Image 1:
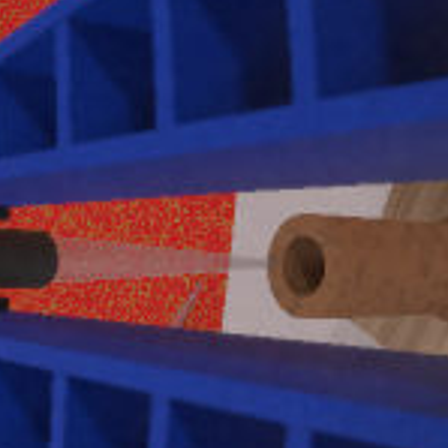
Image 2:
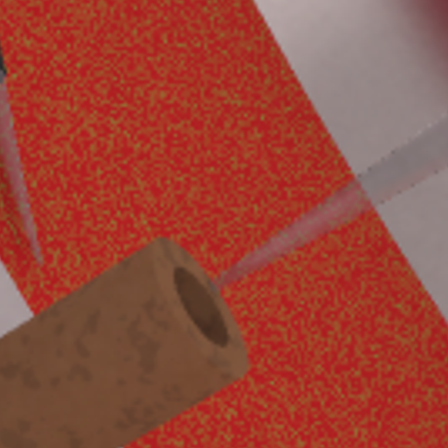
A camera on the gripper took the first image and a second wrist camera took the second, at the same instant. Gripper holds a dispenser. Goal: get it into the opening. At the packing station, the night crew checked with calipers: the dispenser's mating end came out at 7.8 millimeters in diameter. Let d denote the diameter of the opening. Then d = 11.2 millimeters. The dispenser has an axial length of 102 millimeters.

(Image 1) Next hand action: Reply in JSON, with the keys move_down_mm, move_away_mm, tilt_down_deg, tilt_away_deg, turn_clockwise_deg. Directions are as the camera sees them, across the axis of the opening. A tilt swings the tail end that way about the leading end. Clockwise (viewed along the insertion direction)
{"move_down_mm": 0.3, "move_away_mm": -8.0, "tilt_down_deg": 0, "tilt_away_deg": 0, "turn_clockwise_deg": 0}

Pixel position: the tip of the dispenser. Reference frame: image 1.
(273, 263)

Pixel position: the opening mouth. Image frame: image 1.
(303, 266)

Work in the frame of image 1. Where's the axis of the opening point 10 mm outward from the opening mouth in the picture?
(267, 265)

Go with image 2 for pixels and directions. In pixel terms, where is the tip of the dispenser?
(212, 286)

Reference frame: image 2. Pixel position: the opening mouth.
(201, 306)

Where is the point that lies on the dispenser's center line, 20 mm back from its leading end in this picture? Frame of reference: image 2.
(338, 208)

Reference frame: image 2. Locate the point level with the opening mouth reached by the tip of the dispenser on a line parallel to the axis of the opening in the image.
(211, 287)

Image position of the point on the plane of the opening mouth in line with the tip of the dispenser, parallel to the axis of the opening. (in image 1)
(273, 263)
